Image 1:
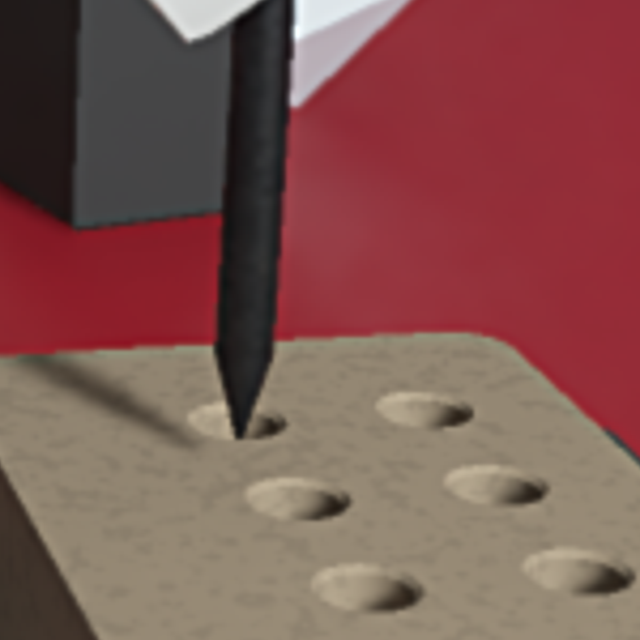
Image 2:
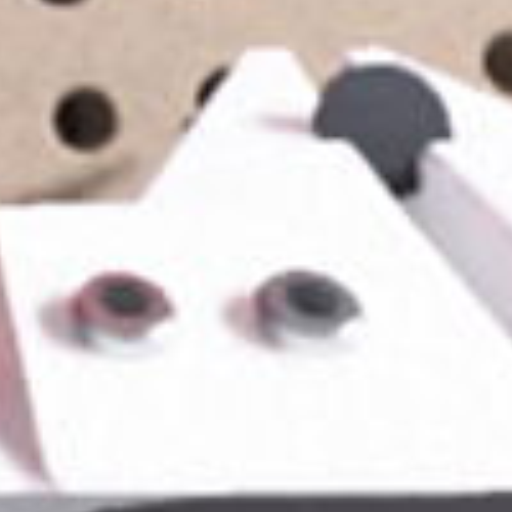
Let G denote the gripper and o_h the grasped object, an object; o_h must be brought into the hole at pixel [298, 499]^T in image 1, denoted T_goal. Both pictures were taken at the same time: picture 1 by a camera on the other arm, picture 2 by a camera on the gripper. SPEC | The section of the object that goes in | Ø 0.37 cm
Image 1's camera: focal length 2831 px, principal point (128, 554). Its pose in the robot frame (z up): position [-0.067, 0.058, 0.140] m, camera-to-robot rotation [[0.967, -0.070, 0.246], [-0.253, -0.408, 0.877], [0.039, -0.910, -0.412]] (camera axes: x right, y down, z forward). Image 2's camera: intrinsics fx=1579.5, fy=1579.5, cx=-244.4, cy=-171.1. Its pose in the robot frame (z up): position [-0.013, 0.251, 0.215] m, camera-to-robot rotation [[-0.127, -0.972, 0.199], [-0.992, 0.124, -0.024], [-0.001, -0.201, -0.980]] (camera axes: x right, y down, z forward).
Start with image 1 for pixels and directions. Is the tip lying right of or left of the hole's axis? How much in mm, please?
4 mm left

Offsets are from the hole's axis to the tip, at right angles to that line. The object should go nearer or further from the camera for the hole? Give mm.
Nearer, 4 mm.

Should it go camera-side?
Yes.
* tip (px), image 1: (238, 438)
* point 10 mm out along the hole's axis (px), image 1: (308, 345)
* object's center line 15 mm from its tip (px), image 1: (252, 206)
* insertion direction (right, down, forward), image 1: [-0.04, 0.91, 0.41]
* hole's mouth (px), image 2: (228, 102)
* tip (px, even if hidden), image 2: (185, 136)
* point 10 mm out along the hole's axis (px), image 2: (263, 98)
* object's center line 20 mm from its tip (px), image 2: (256, 134)
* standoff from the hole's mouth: 2 mm
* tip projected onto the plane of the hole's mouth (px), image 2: (178, 137)
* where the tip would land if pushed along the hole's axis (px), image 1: (237, 470)
